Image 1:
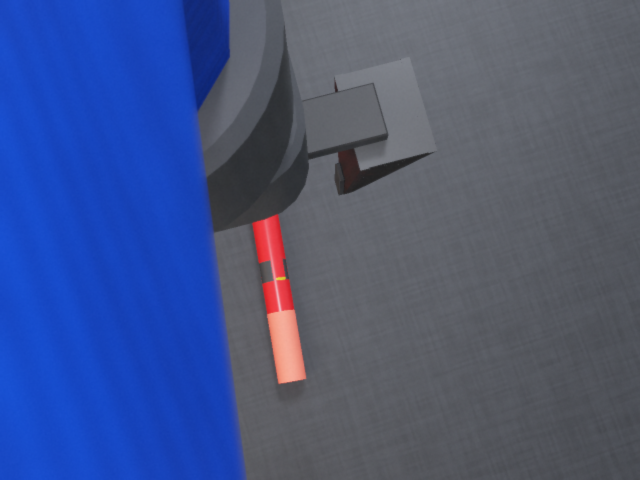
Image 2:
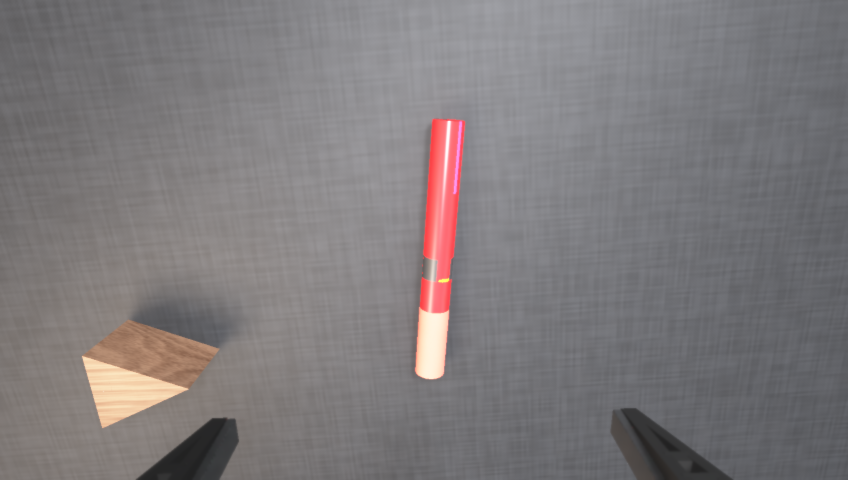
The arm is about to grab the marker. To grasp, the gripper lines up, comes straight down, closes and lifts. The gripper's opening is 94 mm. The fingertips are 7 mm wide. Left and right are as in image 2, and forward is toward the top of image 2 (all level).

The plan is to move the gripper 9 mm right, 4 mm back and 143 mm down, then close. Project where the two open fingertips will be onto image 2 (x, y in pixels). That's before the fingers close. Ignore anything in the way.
[349, 256] and [524, 252]

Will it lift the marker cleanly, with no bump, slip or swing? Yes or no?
Yes

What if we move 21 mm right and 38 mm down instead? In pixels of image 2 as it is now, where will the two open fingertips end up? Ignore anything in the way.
[343, 350] and [629, 343]

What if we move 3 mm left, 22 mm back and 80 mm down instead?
[304, 346] and [525, 341]
